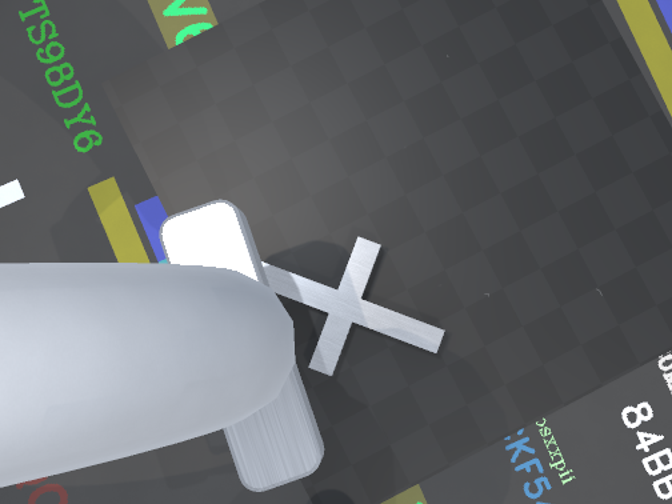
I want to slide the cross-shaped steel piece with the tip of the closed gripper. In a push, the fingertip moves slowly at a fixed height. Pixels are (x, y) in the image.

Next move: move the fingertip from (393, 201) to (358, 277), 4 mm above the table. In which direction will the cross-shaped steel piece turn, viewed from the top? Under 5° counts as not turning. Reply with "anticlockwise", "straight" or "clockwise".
straight
